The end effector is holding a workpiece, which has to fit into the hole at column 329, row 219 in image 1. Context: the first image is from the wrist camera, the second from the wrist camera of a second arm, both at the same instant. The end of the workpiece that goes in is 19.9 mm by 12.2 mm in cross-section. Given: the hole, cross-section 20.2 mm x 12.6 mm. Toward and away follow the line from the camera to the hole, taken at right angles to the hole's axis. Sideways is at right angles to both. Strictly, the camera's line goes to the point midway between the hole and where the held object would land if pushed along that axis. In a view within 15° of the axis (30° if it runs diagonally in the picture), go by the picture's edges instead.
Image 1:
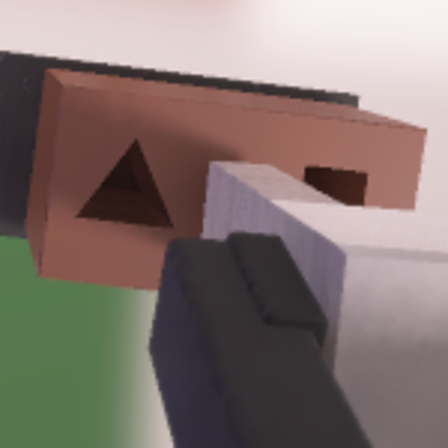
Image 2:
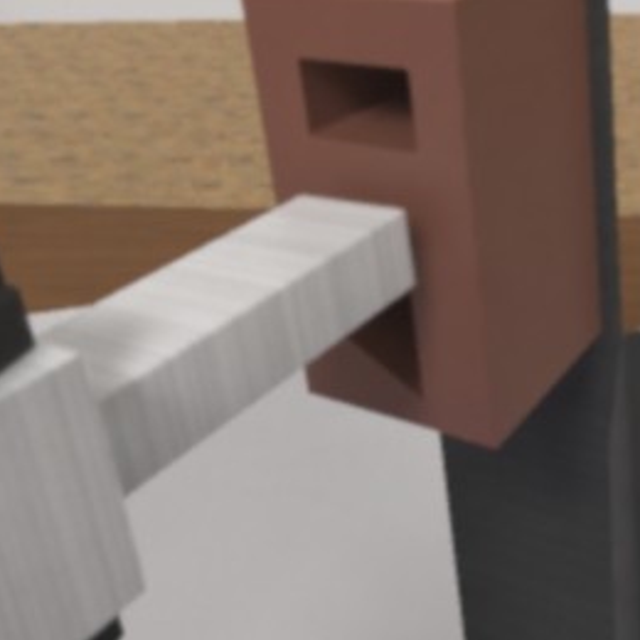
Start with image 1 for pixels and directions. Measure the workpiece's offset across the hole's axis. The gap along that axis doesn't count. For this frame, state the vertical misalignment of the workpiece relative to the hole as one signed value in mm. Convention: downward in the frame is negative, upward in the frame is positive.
+2 mm
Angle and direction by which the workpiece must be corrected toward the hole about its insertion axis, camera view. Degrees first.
2° clockwise
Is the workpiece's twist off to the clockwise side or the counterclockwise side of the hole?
counterclockwise
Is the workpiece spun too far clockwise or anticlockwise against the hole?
anticlockwise
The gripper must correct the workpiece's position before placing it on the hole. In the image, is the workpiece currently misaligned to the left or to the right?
To the left
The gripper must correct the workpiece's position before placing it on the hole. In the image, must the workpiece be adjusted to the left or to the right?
To the right
